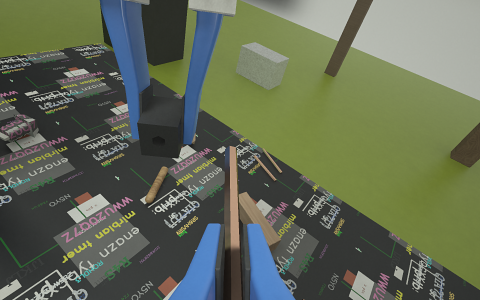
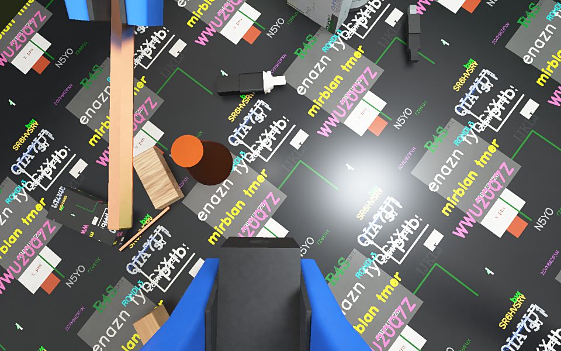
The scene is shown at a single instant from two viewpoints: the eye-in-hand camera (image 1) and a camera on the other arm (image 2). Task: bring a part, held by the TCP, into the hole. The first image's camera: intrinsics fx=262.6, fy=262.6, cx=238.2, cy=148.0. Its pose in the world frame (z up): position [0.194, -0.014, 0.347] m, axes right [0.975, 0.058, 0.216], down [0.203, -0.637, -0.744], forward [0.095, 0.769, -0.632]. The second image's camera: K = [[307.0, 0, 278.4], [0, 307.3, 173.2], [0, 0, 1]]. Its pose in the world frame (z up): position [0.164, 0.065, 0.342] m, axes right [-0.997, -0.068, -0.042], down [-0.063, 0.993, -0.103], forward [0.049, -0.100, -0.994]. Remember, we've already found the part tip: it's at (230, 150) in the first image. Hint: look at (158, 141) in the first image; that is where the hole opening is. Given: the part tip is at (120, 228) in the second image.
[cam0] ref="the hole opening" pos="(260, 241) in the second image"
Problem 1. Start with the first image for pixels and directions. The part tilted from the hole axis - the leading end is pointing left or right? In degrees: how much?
2° left
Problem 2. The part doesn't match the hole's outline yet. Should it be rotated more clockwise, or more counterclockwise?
It should be rotated more clockwise.
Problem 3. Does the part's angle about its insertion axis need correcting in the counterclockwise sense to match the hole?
No.
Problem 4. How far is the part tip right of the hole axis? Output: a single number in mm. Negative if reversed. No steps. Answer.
31.2
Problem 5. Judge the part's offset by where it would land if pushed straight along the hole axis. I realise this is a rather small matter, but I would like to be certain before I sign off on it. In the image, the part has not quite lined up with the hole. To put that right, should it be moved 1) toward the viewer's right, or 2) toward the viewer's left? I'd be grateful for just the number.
2
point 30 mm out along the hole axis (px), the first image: (138, 193)
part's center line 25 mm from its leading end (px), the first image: (231, 193)
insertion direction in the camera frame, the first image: [0.00, -0.63, 0.78]
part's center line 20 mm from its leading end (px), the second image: (121, 141)
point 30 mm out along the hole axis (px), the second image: (263, 116)
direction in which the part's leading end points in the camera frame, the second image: [0.02, 1.00, -0.06]
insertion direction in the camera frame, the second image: [-0.02, 1.00, -0.08]
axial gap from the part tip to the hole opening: 2.8 mm
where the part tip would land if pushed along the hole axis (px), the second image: (119, 241)
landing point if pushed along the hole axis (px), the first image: (231, 146)
